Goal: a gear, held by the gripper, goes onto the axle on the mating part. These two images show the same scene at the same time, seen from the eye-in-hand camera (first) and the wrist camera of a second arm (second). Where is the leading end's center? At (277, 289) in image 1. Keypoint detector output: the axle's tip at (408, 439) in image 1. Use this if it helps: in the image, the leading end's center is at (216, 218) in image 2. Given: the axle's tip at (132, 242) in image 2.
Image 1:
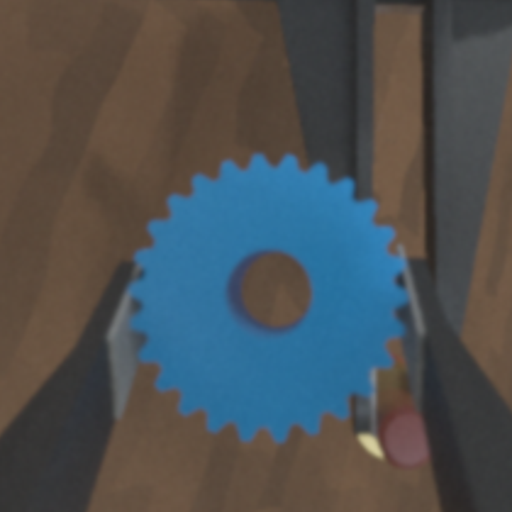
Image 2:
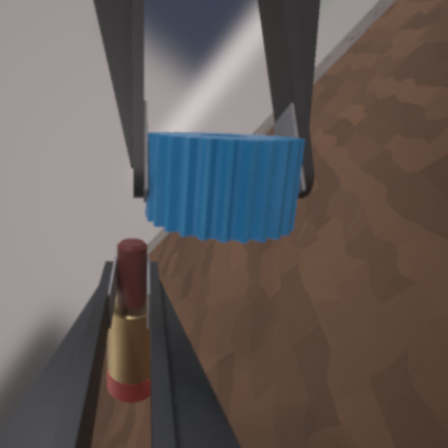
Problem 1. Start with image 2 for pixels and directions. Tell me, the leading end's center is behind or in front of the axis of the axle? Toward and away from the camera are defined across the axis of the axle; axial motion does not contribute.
In front
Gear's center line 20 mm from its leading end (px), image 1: (269, 292)
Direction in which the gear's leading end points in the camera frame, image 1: [-0.01, 0.21, 0.98]
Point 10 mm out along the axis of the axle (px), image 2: (132, 214)
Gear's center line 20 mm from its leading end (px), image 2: (222, 142)
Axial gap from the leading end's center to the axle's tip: 16.4 mm
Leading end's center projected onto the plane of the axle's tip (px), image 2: (213, 275)
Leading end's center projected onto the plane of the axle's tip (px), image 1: (280, 286)
